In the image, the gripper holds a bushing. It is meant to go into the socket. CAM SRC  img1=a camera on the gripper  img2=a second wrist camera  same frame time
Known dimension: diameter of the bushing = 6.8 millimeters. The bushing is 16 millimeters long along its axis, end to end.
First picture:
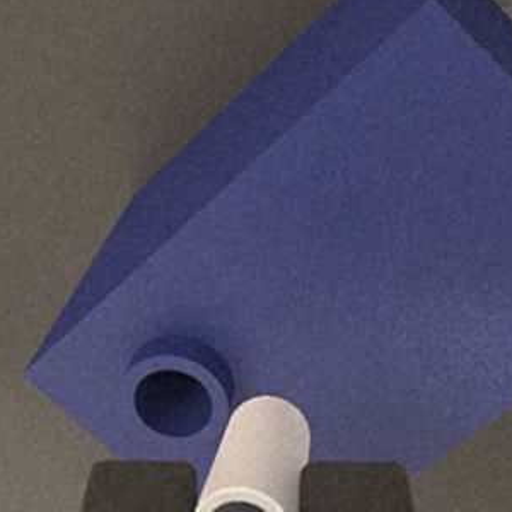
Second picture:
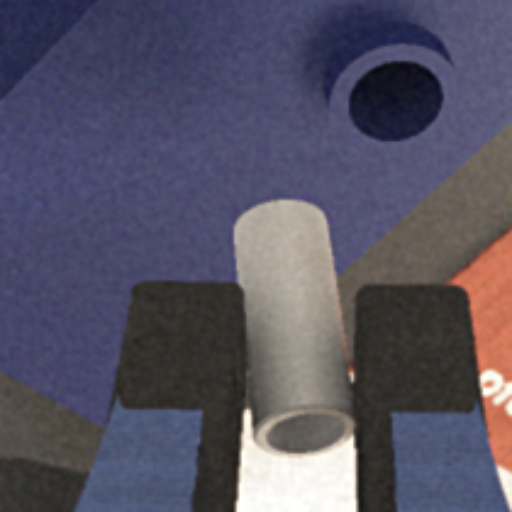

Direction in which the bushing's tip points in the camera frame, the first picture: [0.13, -0.06, 0.99]
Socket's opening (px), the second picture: (395, 101)
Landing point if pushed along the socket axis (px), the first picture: (280, 373)

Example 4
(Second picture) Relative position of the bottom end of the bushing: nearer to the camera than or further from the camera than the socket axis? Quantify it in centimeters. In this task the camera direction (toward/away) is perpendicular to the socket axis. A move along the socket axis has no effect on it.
0.22 cm further

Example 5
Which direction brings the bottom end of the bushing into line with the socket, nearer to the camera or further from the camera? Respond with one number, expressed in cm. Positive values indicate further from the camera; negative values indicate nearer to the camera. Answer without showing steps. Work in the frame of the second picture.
-0.22
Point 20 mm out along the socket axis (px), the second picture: (453, 275)
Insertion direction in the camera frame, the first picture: [0.13, -0.32, 0.94]
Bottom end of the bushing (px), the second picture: (280, 228)

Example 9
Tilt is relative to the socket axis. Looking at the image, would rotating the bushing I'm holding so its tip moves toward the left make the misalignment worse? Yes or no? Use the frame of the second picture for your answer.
No

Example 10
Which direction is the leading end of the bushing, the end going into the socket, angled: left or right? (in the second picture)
right
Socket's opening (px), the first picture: (172, 404)
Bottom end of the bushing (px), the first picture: (268, 437)

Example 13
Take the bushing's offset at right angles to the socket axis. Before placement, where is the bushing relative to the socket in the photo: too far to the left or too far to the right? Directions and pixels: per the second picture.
It's too far to the left.

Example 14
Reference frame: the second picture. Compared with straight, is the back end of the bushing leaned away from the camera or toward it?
Away from the camera

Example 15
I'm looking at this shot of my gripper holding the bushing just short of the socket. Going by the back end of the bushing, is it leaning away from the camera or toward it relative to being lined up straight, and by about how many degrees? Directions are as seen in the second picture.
Away from the camera, 15°
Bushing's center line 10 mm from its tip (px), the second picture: (295, 352)
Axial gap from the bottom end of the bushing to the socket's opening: 0.87 cm
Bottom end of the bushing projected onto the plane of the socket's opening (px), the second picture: (268, 157)
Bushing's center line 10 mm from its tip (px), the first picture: (252, 496)

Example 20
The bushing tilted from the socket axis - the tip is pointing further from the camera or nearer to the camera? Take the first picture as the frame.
Further
